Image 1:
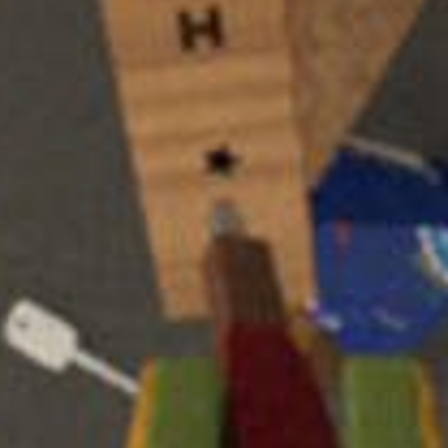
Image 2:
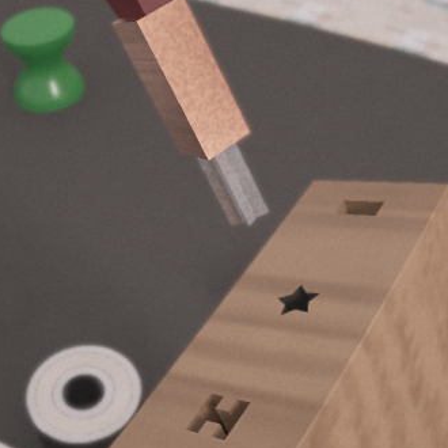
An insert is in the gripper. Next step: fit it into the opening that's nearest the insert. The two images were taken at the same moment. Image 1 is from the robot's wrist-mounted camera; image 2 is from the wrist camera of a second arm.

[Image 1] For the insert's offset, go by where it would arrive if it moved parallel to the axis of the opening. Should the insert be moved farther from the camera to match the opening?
Yes

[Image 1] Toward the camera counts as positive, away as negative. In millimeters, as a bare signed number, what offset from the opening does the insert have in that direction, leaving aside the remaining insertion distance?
2.2

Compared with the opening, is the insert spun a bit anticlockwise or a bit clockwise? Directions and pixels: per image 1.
clockwise

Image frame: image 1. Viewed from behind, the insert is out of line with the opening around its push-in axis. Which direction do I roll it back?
Counterclockwise

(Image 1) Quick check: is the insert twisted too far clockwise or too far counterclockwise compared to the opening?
clockwise

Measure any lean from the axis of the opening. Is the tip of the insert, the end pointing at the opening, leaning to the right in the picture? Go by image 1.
No
